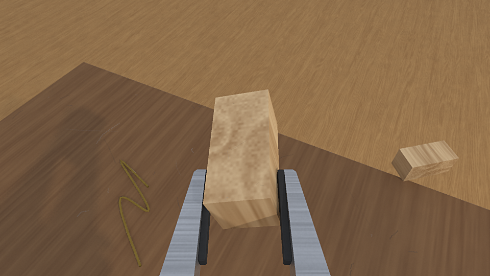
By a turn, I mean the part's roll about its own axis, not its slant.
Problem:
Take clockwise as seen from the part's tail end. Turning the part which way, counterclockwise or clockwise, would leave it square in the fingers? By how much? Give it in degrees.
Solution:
Clockwise, 14.0°
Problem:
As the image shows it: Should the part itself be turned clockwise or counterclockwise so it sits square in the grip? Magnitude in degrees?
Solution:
Clockwise, 14.0°
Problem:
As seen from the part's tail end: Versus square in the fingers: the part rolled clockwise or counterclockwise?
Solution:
Counterclockwise
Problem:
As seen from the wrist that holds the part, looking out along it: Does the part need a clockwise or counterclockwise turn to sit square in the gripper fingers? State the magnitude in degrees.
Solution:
Clockwise, 14.0°
